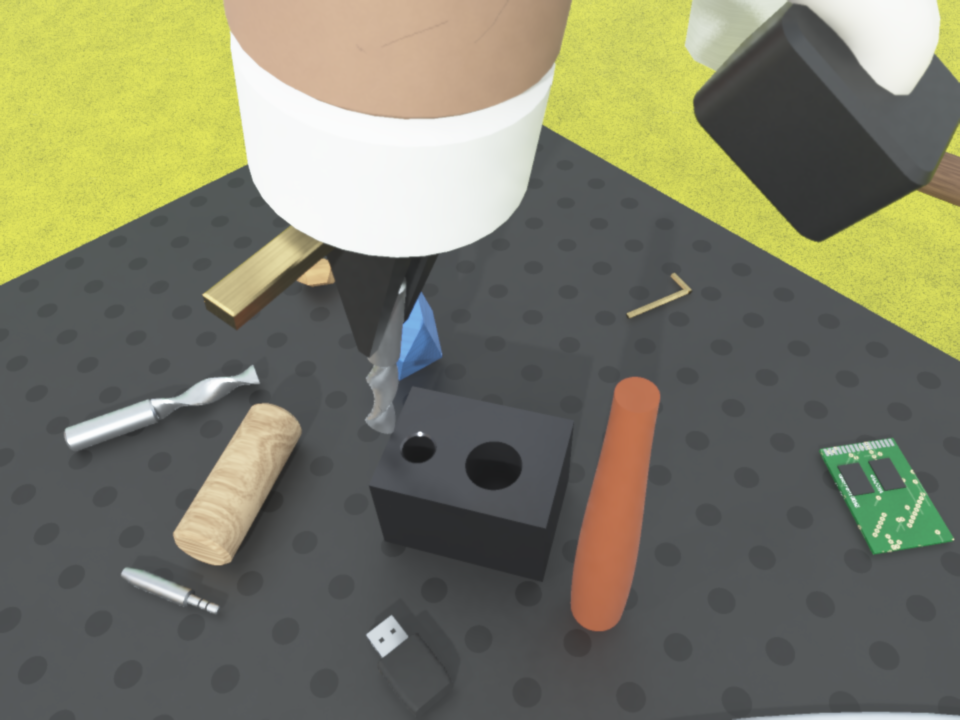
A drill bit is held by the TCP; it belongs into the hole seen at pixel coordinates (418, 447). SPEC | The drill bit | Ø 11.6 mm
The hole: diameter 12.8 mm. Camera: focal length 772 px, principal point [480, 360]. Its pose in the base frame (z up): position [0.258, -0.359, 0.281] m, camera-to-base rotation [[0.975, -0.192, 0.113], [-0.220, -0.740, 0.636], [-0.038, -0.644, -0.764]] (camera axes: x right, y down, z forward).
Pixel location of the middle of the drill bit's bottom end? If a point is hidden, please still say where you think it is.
[380, 425]

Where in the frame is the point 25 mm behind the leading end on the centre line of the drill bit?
[381, 391]

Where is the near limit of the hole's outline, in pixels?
[421, 461]

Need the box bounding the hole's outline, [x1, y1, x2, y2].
[401, 434, 434, 461]

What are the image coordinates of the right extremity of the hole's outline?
[434, 444]

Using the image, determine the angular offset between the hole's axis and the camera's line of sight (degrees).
34°

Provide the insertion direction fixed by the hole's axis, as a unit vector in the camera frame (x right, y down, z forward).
[0.04, 0.64, 0.76]

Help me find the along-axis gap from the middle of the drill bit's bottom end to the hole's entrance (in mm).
3 mm

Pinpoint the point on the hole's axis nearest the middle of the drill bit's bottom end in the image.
[417, 443]

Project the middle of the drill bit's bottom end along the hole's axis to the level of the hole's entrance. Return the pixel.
[381, 429]

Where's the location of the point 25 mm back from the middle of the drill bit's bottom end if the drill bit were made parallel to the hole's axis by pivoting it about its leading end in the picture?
[370, 386]

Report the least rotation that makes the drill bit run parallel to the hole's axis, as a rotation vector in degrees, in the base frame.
[-7, -8, 0]

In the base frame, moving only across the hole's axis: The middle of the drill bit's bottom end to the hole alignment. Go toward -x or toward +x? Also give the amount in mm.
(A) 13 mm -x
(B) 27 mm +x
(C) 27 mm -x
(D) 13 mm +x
D

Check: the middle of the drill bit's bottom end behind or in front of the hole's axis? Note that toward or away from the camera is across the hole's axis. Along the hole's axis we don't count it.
behind

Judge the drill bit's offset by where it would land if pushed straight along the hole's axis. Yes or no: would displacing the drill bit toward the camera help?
Yes

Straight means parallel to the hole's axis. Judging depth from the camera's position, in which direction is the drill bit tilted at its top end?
Toward the camera's position

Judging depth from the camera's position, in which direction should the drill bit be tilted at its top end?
Away from the camera's position

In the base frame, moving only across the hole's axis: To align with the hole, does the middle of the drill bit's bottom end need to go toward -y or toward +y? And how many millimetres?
-y, 12 mm

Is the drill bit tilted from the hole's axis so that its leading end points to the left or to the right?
left

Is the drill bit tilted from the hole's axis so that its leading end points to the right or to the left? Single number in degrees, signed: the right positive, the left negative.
-8
